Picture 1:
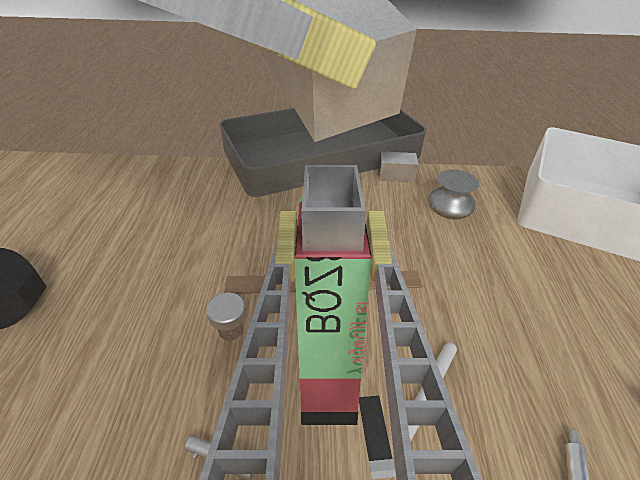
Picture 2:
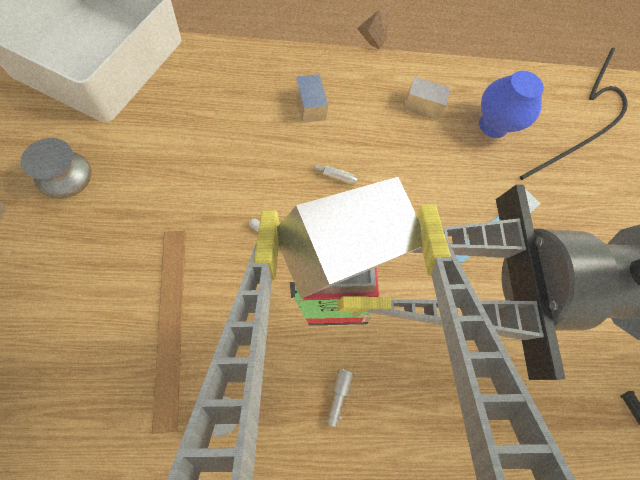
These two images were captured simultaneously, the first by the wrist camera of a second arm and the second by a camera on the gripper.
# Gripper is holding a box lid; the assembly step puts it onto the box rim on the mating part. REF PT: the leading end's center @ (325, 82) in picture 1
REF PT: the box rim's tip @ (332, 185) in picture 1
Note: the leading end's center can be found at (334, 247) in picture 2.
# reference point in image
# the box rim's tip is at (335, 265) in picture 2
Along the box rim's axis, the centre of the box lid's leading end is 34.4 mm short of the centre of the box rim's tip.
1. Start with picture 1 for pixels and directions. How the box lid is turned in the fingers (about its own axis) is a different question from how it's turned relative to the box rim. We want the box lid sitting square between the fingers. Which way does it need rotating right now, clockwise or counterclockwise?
It needs rotating clockwise, by 24°.
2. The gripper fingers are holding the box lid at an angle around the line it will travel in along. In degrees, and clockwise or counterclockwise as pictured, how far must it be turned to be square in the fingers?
24 degrees, clockwise
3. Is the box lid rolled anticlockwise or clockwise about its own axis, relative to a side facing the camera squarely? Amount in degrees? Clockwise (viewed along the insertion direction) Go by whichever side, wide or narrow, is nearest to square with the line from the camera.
Anticlockwise, 25°
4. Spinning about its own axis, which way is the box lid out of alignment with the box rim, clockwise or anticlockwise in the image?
It's out anticlockwise.
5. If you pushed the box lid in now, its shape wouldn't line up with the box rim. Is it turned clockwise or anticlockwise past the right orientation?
It's turned anticlockwise past it.
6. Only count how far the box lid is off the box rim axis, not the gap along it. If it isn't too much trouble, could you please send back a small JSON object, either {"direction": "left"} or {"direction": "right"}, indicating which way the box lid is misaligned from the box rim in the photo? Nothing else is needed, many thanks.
{"direction": "left"}
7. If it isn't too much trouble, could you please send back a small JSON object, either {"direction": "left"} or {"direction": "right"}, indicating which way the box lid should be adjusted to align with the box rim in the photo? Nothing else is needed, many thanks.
{"direction": "right"}
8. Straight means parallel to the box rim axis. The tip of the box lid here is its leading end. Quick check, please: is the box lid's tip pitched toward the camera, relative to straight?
No
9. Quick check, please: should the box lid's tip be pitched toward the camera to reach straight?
Yes
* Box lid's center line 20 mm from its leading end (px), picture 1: (326, 16)
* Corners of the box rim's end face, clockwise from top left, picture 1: (305, 164), (356, 164), (366, 211), (301, 211)
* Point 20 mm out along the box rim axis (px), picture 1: (333, 129)
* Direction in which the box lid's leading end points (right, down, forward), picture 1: [0.01, 0.50, 0.86]
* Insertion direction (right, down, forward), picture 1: [0.00, 0.83, 0.55]
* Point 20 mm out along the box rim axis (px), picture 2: (334, 252)
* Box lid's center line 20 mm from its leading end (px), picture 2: (359, 230)
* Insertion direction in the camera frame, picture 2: [0.05, 0.33, 0.94]
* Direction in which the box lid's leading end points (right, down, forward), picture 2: [-0.39, 0.30, 0.87]
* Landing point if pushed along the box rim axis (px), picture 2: (335, 270)
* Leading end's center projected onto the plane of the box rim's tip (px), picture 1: (325, 185)
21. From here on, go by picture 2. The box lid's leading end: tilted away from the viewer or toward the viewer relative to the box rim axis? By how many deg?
Away, 1°
